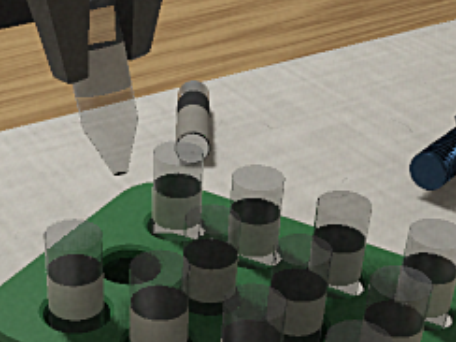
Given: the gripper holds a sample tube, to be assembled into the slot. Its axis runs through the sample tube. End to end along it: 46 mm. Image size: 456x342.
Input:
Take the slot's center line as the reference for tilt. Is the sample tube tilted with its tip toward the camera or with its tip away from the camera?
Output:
It's tilted 16° with its tip toward the camera.

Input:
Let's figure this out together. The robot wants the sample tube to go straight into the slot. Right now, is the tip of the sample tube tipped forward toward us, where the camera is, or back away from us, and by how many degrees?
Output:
Forward toward us, 16 degrees.

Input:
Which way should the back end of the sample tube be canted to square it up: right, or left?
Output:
It should be canted right.

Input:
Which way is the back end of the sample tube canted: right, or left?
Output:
It's canted left.

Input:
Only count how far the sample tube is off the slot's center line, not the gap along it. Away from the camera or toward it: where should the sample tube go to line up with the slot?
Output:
Away from it

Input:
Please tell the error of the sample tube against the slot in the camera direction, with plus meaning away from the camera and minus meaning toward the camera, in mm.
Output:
-5.5 mm
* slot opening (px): (129, 263)
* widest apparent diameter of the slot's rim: 63 px
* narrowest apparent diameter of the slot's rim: 36 px
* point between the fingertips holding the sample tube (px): (103, 66)
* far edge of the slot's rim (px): (129, 246)
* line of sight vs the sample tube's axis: 77°
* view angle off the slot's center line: 55°
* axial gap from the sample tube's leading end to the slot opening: 34.4 mm
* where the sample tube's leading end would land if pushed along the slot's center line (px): (121, 274)
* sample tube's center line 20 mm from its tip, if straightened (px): (119, 107)
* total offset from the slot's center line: 6.0 mm
